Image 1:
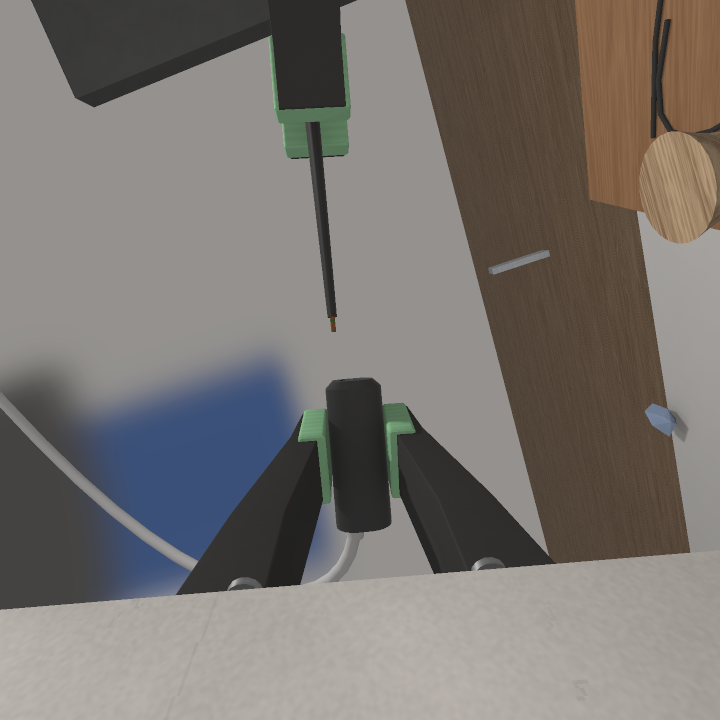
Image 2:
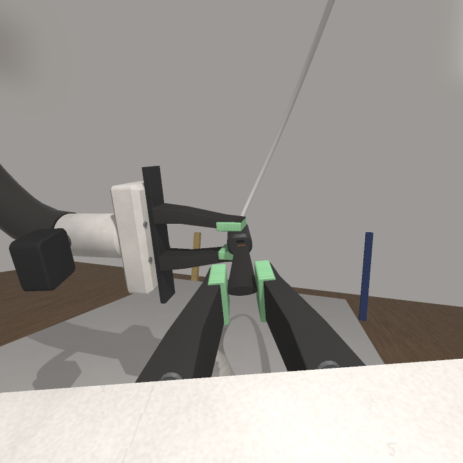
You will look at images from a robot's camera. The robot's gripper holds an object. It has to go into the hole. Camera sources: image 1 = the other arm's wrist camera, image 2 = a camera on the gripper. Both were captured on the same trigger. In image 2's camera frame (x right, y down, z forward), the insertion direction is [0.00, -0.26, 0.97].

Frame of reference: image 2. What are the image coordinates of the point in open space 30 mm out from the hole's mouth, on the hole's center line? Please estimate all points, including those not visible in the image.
[241, 254]
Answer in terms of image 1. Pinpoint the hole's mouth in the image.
[342, 380]
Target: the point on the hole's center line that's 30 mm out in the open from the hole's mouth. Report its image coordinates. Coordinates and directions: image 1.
[335, 290]
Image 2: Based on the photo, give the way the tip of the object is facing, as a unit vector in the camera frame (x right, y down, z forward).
[0.03, -0.24, 0.97]
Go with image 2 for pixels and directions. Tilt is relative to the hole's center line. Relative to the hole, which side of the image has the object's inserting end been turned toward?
Right
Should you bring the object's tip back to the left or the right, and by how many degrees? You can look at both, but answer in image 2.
The left, 2°
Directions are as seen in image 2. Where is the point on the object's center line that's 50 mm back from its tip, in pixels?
[241, 270]
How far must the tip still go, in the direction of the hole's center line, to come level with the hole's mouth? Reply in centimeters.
1.64 cm
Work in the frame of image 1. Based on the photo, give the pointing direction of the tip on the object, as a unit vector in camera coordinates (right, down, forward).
[0.10, 0.99, 0.04]
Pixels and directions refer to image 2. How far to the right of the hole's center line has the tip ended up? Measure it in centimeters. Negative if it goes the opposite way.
0.05
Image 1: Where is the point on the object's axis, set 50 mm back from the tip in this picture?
[318, 180]
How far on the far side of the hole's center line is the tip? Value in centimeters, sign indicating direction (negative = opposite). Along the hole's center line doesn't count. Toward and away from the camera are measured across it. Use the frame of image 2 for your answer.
-0.17
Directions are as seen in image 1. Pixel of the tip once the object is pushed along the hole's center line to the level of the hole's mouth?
[337, 380]
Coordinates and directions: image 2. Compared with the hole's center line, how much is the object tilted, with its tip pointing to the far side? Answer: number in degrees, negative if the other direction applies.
1
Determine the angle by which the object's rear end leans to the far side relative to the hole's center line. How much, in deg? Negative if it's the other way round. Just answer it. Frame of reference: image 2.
-1
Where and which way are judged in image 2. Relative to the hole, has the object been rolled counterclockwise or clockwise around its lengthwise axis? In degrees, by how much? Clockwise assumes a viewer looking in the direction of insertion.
Unclear from this view: probably between 11° clockwise and 20° counterclockwise. A closer look or another angle would help.
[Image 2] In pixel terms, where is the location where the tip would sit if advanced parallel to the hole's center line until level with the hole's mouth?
[240, 239]
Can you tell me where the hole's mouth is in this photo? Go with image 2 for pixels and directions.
[240, 241]
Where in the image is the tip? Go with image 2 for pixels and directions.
[241, 245]
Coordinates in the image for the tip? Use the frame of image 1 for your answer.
[333, 331]
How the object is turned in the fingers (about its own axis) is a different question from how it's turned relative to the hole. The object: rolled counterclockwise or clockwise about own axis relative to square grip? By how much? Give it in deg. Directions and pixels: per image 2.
Hard to tell from this view: probably between 27° clockwise and 3° counterclockwise. A closer look or another angle would help.
